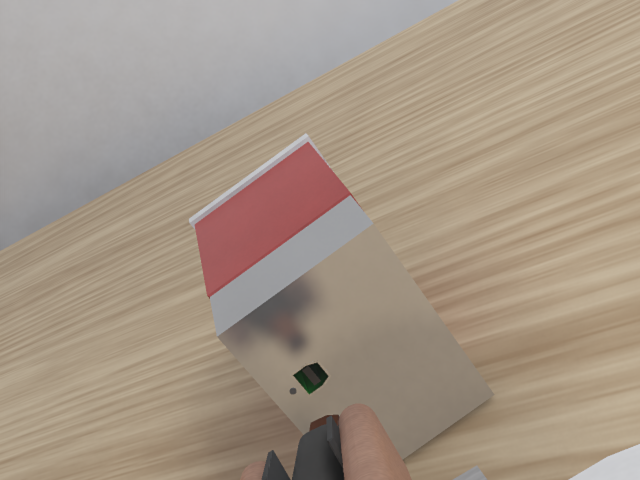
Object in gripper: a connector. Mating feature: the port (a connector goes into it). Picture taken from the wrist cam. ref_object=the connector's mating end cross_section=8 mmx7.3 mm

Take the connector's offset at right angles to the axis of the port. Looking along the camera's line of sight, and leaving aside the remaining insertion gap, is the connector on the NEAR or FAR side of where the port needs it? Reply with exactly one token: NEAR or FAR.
FAR
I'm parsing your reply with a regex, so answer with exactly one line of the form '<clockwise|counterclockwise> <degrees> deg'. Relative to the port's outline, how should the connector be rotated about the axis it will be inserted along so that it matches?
counterclockwise 6.1 deg
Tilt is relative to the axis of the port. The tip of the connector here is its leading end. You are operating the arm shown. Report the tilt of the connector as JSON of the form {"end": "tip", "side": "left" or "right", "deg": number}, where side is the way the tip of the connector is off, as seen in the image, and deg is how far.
{"end": "tip", "side": "right", "deg": 11.9}
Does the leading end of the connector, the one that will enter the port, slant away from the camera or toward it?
away
